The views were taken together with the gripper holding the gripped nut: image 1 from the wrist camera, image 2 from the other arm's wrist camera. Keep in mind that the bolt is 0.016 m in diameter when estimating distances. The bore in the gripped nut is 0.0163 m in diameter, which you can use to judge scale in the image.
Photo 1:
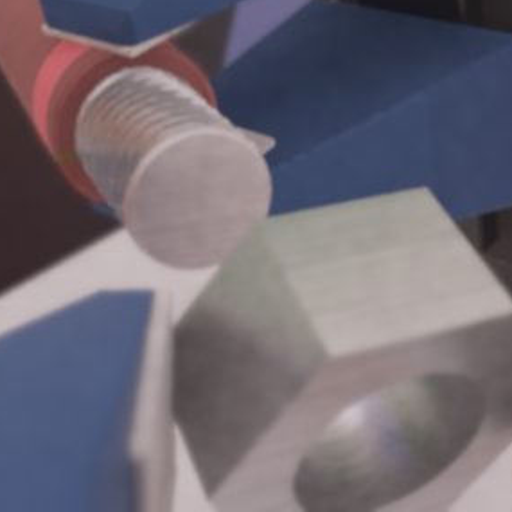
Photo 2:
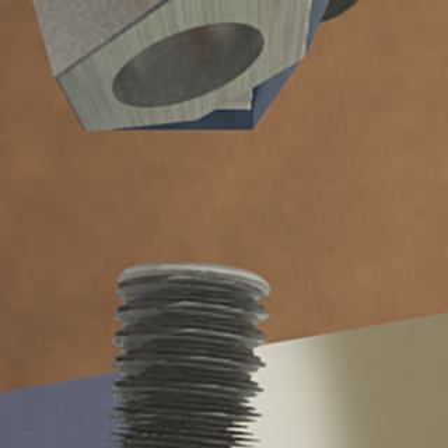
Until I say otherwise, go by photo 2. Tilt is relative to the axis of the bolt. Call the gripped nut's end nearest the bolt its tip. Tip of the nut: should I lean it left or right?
Left.

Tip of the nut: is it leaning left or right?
Right.

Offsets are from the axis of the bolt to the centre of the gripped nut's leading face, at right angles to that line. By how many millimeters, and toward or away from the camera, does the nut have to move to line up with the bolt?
2.7 mm away from the camera.
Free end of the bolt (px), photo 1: (201, 202)
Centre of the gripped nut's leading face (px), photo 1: (316, 314)
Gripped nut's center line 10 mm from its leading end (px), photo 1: (370, 409)
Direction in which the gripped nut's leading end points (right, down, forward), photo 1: [-0.37, -0.58, 0.73]
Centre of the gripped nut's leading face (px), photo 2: (187, 68)
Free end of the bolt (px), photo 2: (193, 279)
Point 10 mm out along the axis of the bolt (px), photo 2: (200, 185)
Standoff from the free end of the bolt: 21.7 mm
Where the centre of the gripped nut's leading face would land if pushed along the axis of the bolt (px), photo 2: (170, 271)
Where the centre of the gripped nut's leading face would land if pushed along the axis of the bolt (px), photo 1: (229, 216)
